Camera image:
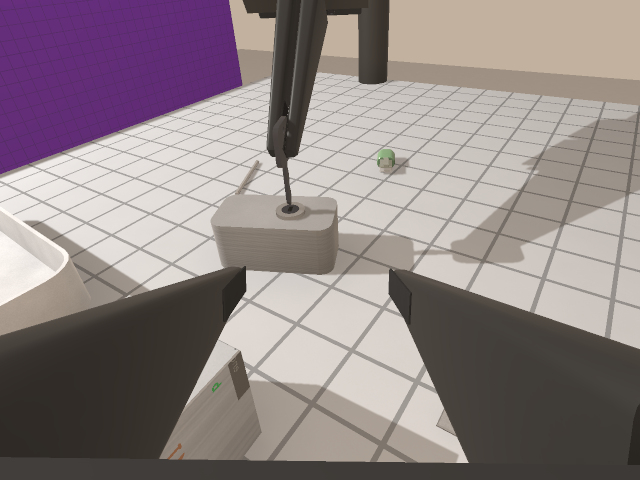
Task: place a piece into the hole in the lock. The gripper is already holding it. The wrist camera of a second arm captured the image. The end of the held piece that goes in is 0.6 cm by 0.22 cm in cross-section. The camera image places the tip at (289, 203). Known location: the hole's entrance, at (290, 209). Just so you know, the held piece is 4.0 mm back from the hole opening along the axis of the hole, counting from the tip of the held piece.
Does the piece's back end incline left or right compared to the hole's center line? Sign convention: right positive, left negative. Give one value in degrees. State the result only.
0

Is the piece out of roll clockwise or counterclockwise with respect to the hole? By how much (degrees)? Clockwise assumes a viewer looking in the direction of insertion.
Unclear from this view: somewhere between 40 degrees clockwise and 11 degrees counterclockwise. A closer look or another angle would help.

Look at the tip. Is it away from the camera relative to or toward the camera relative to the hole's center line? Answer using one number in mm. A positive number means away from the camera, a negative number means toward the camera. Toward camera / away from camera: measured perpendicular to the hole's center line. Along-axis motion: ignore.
0.1

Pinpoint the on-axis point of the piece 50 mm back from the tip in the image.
(281, 130)

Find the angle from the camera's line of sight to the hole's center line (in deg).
60 degrees

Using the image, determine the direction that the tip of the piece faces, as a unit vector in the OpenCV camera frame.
[0.06, 0.82, 0.58]

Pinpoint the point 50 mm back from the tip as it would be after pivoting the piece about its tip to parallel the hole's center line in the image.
(281, 130)

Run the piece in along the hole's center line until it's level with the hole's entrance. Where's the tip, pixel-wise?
(290, 209)

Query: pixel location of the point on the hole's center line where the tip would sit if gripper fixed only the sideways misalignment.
(289, 203)
